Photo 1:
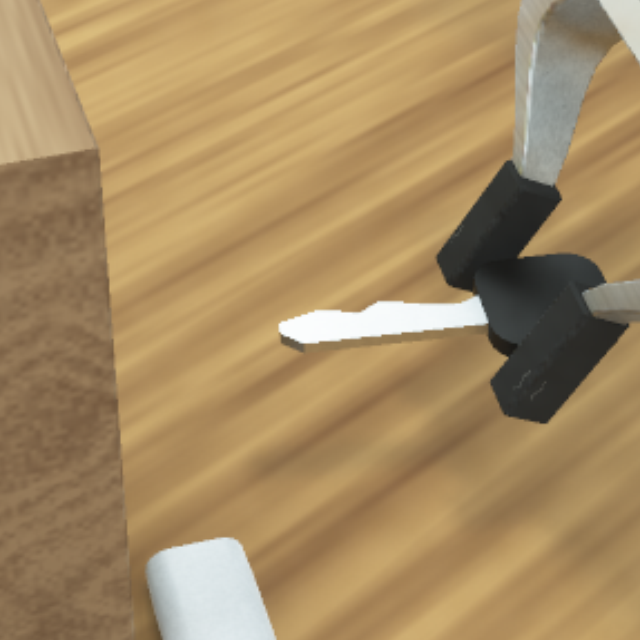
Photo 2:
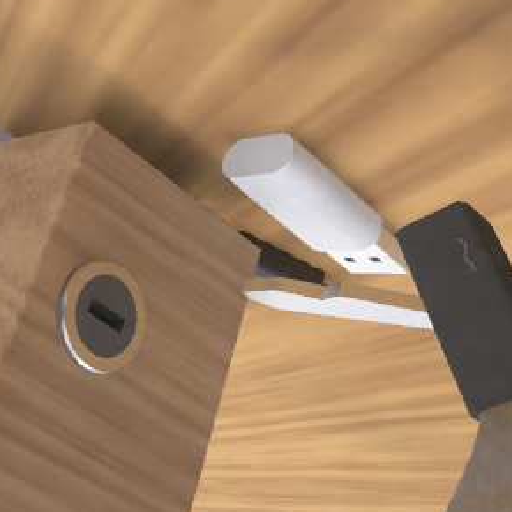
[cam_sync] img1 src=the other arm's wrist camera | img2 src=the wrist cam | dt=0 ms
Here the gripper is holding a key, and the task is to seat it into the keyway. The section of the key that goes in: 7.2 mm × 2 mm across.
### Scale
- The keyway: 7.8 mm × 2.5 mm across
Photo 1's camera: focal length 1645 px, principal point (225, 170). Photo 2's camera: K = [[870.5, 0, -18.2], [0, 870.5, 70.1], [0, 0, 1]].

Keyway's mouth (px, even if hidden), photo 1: (87, 349)
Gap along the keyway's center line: 28 mm

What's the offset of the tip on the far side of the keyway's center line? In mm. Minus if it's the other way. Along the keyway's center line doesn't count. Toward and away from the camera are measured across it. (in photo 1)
4

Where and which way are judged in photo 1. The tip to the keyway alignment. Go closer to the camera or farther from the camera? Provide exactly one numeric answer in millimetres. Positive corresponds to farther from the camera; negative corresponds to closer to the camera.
-4

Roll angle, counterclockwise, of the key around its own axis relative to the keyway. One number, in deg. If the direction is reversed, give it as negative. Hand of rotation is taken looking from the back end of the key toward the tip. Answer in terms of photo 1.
1

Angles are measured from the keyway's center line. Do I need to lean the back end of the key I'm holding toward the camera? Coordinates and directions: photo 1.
No.
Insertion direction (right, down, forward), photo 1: [-0.96, 0.17, -0.22]

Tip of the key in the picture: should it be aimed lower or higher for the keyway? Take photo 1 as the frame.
lower

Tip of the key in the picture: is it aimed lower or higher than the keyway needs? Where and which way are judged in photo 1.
higher
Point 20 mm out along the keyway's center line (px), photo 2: (197, 320)
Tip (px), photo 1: (279, 333)
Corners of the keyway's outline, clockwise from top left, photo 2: (92, 297), (125, 319), (120, 333), (87, 311)
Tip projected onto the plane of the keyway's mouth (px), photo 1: (88, 372)
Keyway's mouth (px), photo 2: (106, 315)
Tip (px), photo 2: (248, 289)
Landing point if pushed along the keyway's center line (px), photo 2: (113, 287)
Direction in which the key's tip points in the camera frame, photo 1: [-0.99, 0.10, -0.08]
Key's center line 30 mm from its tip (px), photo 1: (482, 312)

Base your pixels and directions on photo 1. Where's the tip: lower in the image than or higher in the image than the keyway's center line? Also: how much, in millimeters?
Lower, 3 mm

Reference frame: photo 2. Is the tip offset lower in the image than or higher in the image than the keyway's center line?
Higher

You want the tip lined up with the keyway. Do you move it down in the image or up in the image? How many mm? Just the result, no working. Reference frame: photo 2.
Down, 5 mm

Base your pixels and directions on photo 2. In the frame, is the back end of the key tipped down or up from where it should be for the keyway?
down
